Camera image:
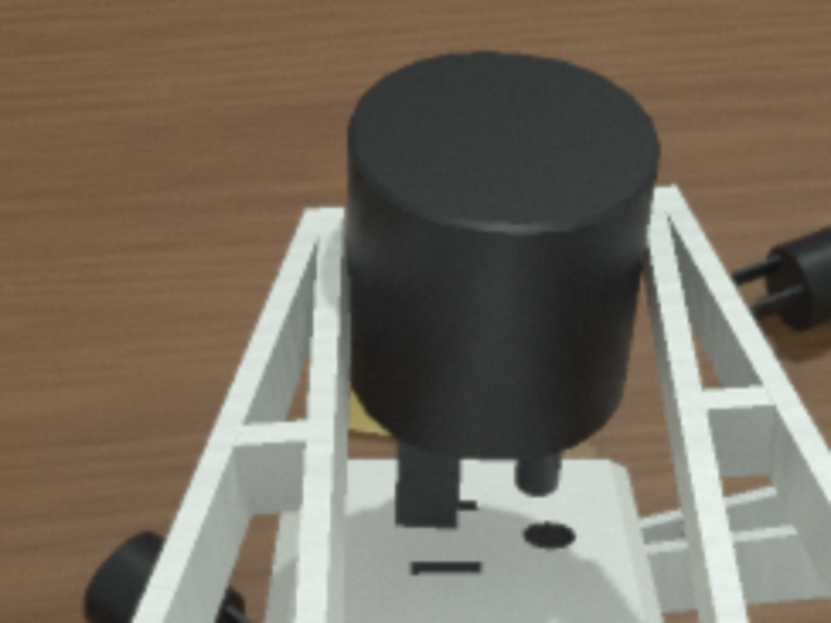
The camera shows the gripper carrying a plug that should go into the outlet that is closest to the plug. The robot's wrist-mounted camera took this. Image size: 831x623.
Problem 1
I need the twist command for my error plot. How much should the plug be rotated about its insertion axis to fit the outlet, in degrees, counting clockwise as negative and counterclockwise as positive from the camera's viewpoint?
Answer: 4°

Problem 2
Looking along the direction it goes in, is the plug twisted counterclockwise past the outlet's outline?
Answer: No.

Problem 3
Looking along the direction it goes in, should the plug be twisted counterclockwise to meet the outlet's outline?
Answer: Yes.

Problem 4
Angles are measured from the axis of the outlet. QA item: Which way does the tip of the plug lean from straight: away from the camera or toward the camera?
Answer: The tip leans 20° away from the camera.

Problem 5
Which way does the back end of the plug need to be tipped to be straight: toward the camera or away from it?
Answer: The back end needs to be tipped away from the camera.

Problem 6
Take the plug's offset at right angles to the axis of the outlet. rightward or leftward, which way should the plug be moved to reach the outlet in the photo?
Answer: rightward

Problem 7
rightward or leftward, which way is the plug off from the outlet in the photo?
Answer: leftward
